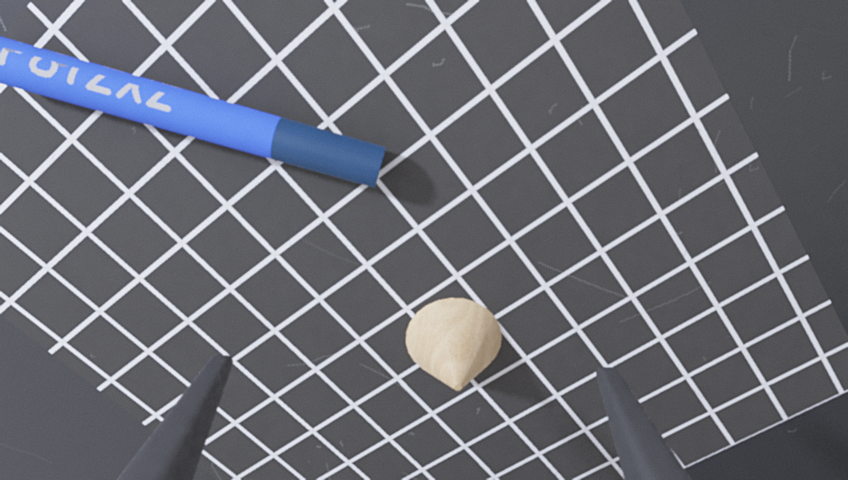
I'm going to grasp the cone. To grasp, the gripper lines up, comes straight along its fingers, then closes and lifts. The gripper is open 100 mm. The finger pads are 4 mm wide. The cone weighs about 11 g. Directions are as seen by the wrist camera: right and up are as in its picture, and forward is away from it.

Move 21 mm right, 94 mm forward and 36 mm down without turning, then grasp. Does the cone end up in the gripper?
No

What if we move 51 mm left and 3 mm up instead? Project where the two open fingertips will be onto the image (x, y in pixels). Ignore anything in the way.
(46, 347) and (411, 359)

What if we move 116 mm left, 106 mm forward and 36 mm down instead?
(84, 378) and (287, 384)

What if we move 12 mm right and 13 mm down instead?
(277, 406) and (640, 417)

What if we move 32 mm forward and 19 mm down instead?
(270, 390) and (563, 399)
